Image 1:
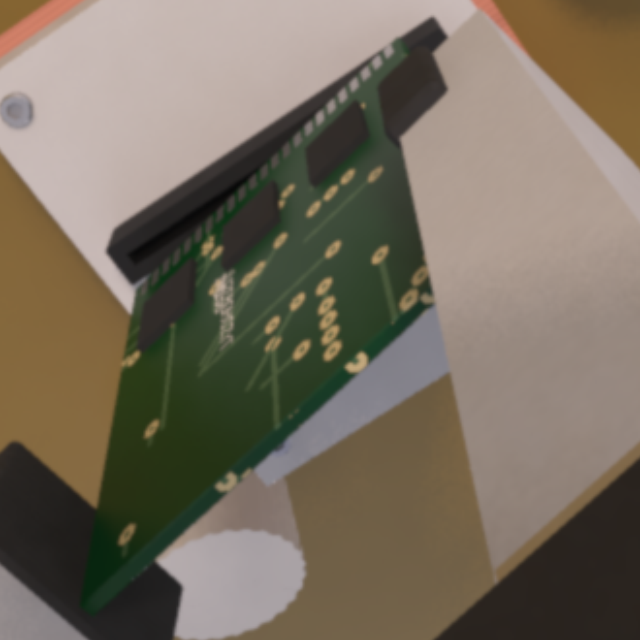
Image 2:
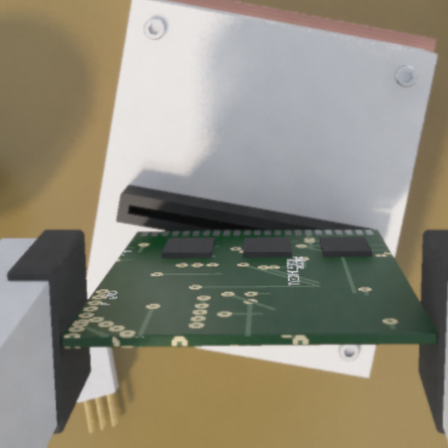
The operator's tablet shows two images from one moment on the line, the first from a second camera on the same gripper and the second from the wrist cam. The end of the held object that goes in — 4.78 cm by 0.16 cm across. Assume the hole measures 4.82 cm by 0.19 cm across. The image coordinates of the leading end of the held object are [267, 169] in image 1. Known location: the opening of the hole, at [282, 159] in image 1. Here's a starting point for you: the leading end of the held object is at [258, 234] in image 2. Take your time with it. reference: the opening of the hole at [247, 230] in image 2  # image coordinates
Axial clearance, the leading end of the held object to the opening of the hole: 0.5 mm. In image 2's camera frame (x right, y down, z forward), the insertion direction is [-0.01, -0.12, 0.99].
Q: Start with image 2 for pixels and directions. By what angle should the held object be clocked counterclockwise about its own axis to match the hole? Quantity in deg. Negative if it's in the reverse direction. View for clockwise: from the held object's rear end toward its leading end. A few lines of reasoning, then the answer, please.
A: Across its leading end, its midline runs from [139, 235] to [375, 233]
Matched to the hole, that would run from [141, 213] to [373, 254]
So it's rolled about 11° counterclockwise
=> -11

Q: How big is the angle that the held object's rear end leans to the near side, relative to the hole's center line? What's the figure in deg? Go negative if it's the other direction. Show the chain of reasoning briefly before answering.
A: Leading end at [258, 234]
50 mm back along its center line: [251, 323]
If it were straight, that would be at [247, 347]
The difference has a component of 24.0 px to the near side
At about 7.07 px/mm, that's 24.0 / 7.07 = 3.4 mm
Its rear end leans asin(3.4 / 50) = 4° that way, so its leading end points to the far side
=> 4

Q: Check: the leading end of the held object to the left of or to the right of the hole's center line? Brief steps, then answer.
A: Leading end at [258, 234], hole at [247, 230]
Gap along the axis ≈ 0.5 mm
Pushed straight in, it lands at [258, 233]
Its miss has a component of 11.0 px right
Scale that way ≈ 5.0 px/mm
Offset = 11.0 / 5.0 = 2.2 mm
=> right
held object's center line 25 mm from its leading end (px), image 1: [272, 260]
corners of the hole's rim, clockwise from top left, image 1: [127, 253], [434, 49], [442, 62], [136, 265]
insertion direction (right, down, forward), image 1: [-0.03, -0.22, 0.98]
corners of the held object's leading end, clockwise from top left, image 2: [139, 231], [375, 229], [375, 237], [139, 238]
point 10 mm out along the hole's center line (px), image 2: [245, 246]
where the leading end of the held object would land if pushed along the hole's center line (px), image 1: [267, 167]

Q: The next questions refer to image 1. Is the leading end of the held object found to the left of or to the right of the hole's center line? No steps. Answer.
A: left

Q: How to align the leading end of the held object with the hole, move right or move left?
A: right

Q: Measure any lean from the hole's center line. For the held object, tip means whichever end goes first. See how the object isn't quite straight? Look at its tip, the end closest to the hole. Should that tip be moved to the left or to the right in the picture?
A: Right
